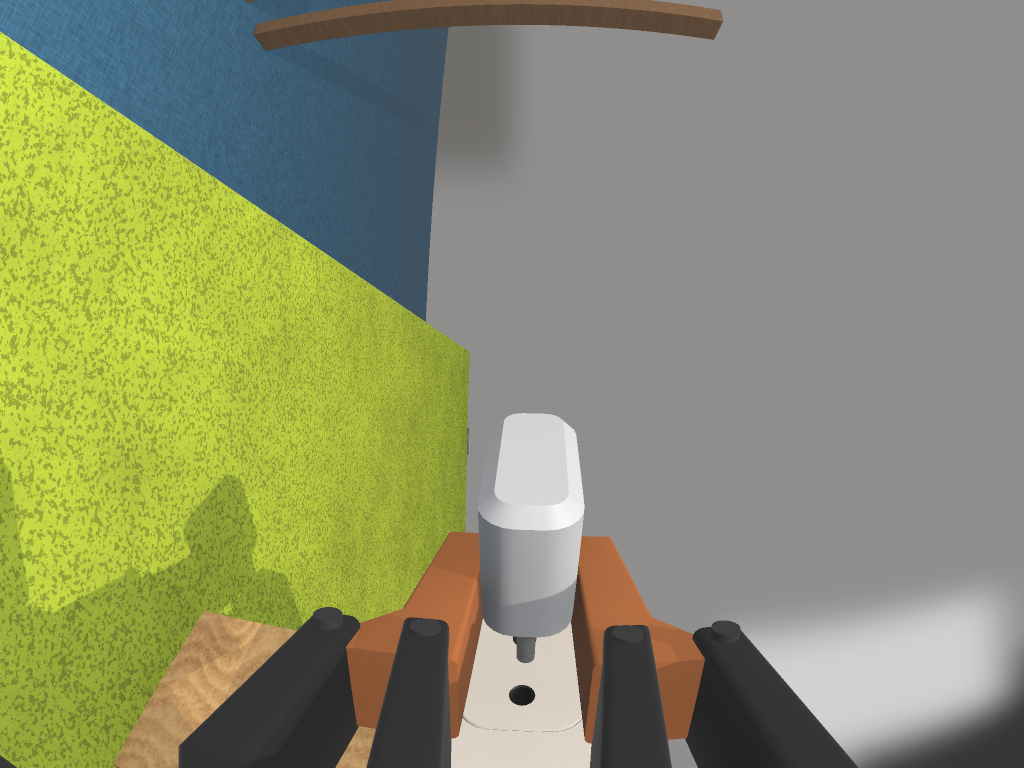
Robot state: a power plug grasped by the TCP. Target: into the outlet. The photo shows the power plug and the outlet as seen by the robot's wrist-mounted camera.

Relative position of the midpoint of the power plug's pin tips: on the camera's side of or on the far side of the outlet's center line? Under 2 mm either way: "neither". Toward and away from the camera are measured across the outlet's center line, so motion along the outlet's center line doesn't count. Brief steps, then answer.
Tip at [526, 628], outlet at [523, 665]
Gap along the axis ≈ 9.2 mm
Pushed straight in, it lands at [525, 649]
Its miss has a component of 15.9 px away from the camera
Scale that way ≈ 2.92 px/mm
Offset = 15.9 / 2.92 = 5.4 mm
Answer: Far side

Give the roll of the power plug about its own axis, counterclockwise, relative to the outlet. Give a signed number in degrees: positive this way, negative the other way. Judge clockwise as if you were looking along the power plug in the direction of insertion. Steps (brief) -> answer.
Across its tip, its midline runs from [518, 628] to [534, 628]
Matched to the outlet, that would run from [518, 628] to [534, 628]
So it's rolled about 0°
Answer: 0

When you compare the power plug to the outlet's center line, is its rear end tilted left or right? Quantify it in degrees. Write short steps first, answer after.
Tip at [526, 628]
50 mm back along its center line: [532, 464]
If it were straight, that would be at [532, 464]
The difference has a component of 0.1 px left
At about 5.03 px/mm, that's 0.1 / 5.03 = 0.0 mm
Its rear end leans asin(0.0 / 50) = 0° that way
Answer: 0°

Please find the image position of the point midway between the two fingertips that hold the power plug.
[529, 565]

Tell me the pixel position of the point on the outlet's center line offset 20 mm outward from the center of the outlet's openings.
[525, 616]

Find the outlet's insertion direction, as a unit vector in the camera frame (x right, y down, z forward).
[-0.01, 0.92, 0.39]
